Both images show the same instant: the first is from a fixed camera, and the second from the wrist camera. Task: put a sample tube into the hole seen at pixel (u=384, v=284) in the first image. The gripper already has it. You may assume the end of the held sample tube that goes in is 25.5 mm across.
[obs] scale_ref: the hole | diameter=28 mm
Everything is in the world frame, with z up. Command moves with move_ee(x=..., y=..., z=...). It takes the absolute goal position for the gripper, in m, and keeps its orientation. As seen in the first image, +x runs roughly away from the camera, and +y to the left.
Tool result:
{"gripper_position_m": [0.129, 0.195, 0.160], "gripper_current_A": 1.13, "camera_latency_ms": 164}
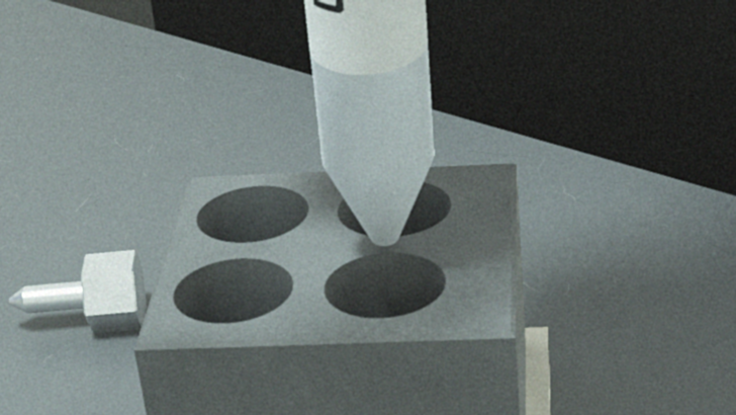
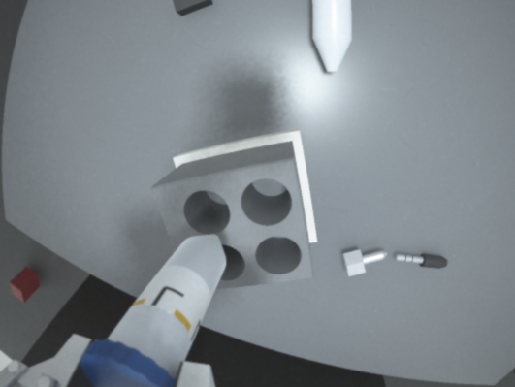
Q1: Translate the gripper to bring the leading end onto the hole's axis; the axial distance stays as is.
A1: move_ee(x=0.113, y=0.194, z=0.160)
